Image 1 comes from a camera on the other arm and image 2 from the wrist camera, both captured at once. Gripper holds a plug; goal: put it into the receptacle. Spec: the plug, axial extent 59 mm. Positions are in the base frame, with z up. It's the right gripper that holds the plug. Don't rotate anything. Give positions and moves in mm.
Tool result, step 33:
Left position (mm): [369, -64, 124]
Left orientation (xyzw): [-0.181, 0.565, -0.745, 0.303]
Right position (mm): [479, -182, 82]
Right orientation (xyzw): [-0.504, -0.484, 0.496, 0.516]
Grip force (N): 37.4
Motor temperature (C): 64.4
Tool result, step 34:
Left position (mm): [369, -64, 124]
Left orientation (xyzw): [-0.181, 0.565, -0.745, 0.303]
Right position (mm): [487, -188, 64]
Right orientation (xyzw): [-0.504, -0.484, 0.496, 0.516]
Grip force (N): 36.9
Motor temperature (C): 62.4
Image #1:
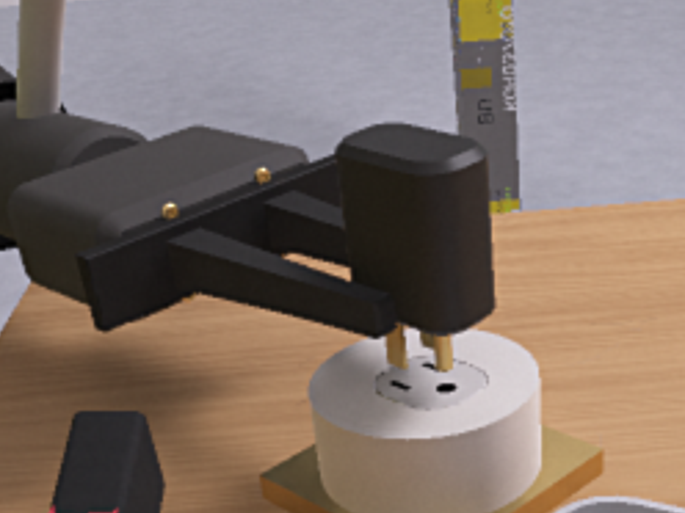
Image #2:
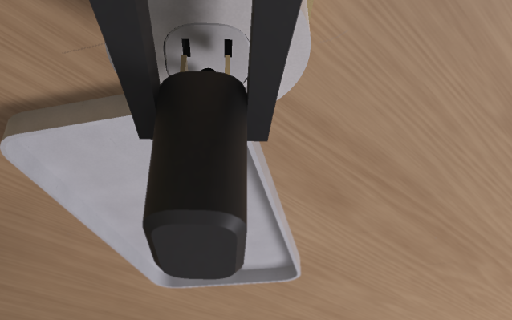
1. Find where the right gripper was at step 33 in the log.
[479, -182, 82]
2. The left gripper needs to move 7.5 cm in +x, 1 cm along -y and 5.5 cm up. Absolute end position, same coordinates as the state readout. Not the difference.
[444, -74, 179]
